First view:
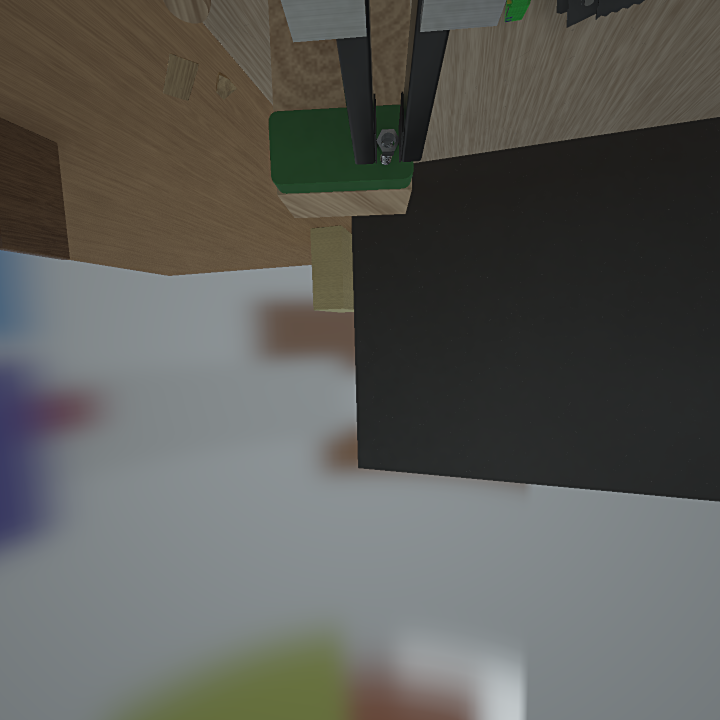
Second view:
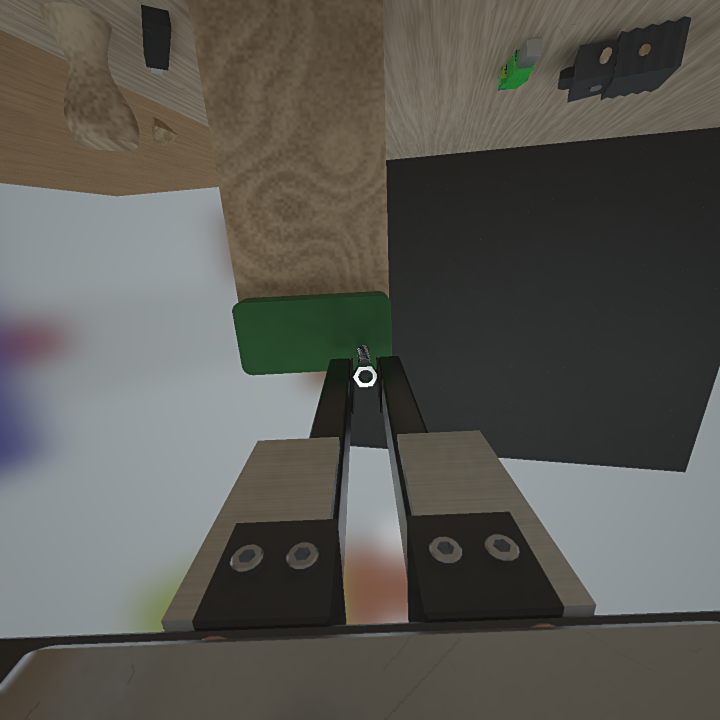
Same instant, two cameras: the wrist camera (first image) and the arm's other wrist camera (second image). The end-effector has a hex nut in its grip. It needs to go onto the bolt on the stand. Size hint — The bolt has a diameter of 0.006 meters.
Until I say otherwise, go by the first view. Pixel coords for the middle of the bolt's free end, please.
(387, 138)

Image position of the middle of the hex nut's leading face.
(387, 145)

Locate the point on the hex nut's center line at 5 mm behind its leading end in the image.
(388, 140)

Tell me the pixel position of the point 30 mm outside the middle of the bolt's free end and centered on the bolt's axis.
(389, 98)

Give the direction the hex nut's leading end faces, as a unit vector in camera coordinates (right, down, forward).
[0.03, -0.14, 0.99]

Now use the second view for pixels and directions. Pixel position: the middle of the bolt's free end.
(364, 364)

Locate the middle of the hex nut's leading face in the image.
(365, 372)

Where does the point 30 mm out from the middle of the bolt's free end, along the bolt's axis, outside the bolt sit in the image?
(367, 392)

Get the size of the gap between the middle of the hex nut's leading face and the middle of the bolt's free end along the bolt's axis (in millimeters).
1 mm

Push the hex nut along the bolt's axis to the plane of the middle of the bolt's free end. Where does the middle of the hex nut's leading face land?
(365, 371)

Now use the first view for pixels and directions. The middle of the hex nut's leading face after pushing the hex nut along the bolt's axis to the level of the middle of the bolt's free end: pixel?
(387, 146)

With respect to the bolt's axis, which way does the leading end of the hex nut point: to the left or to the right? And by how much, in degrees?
left, 1 degree

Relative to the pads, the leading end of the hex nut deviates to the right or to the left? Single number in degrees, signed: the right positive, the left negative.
-2

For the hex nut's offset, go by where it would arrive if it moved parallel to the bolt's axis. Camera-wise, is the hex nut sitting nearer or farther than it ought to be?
nearer

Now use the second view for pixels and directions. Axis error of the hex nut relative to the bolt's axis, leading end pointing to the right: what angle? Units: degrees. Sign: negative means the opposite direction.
-1
